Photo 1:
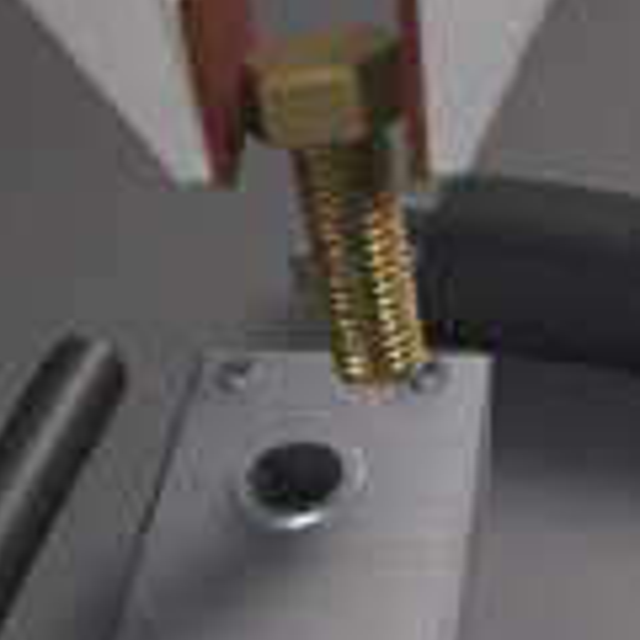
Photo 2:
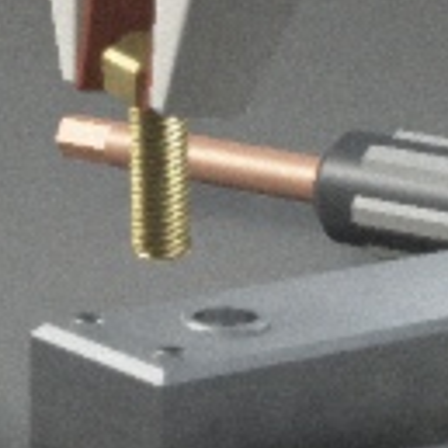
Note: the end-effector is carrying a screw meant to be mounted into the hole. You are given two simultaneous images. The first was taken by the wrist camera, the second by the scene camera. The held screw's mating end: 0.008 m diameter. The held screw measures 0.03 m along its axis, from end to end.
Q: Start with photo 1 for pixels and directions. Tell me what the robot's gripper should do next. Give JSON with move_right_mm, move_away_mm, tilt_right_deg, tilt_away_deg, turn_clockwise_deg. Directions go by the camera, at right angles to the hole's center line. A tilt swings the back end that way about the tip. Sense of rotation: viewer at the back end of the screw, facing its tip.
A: {"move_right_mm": -8.4, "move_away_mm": -3.4, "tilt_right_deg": 5, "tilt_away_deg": -9, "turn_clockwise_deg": 0}
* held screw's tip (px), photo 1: (380, 367)
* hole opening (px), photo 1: (295, 474)
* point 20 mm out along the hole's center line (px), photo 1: (269, 294)
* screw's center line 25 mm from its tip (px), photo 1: (331, 102)
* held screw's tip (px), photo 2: (161, 250)
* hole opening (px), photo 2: (225, 316)
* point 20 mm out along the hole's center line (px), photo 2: (227, 171)
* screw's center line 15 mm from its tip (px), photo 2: (159, 147)
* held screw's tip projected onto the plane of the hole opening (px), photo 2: (161, 309)
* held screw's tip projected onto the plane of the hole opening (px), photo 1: (385, 437)
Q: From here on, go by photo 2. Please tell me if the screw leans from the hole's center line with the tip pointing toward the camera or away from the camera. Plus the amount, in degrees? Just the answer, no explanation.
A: away, 10°
